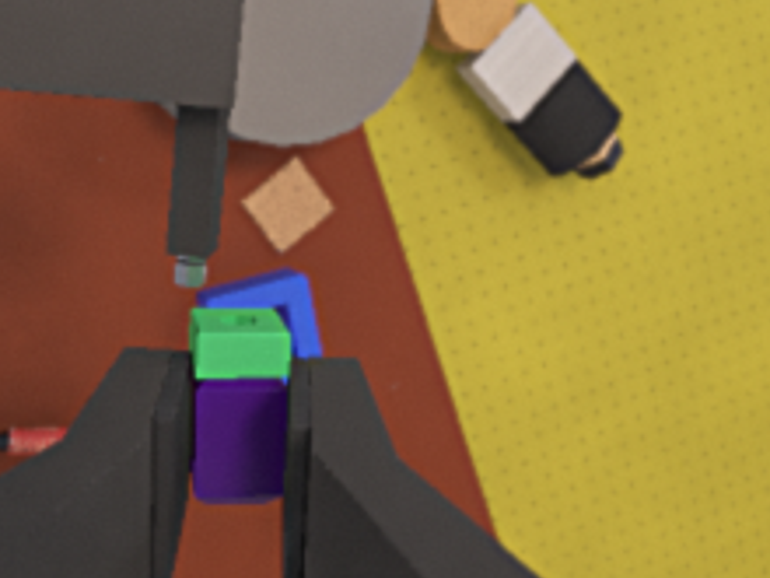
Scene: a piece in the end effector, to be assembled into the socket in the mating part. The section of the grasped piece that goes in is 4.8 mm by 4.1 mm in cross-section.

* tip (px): (189, 283)
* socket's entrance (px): (238, 320)
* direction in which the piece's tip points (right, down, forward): [-0.09, 0.99, 0.15]
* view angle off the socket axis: 75.0°
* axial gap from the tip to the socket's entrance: 1.4 mm
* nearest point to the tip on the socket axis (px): (238, 309)
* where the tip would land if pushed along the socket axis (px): (189, 293)
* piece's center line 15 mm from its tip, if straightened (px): (191, 183)
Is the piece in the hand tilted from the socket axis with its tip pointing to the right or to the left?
left
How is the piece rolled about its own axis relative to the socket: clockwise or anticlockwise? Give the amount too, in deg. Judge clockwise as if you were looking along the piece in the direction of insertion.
Unclear from this view: probably between 35.0° clockwise and 16.0° anticlockwise. A closer look or another angle would help.
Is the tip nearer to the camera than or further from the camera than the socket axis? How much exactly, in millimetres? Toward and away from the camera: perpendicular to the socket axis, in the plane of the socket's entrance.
14.8 mm further
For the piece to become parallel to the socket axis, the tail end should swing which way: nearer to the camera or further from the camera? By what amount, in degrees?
1.0° nearer
